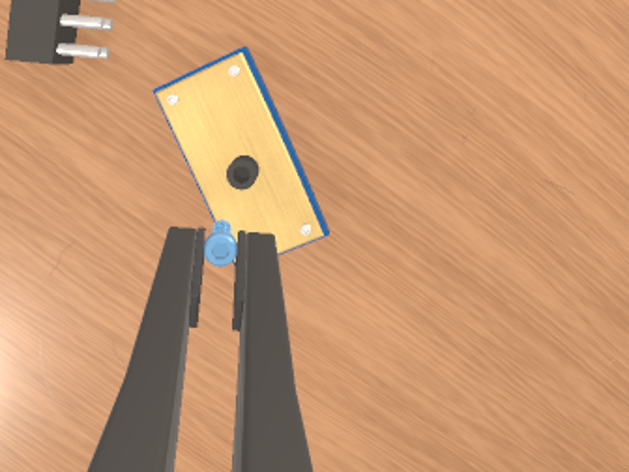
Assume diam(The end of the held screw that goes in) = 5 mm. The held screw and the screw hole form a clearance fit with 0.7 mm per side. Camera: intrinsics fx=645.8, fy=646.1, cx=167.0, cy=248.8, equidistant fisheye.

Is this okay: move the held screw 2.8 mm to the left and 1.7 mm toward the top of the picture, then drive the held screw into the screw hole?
Not yet. Tilt the held screw's back end 7° to the left, pivoting on its leading end. Then make that move, and guide it straight in.

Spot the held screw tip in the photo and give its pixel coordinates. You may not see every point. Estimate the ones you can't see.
(221, 228)

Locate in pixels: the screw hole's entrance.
(241, 174)

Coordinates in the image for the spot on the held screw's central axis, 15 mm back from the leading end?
(220, 244)

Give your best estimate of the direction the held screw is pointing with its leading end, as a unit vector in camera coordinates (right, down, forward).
[0.10, -0.29, 0.95]

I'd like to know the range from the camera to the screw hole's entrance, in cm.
24.2 cm

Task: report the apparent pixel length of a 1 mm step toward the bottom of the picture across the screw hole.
2.6

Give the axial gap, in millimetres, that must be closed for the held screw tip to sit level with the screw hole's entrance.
Unclear when looking along the axis: probably 55 to 81 mm. A side view would settle it.

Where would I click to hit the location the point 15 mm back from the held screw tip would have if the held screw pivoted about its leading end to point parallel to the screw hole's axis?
(213, 243)

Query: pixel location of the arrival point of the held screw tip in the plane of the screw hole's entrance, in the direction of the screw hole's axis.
(248, 179)

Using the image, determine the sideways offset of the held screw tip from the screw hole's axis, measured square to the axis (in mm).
3.3
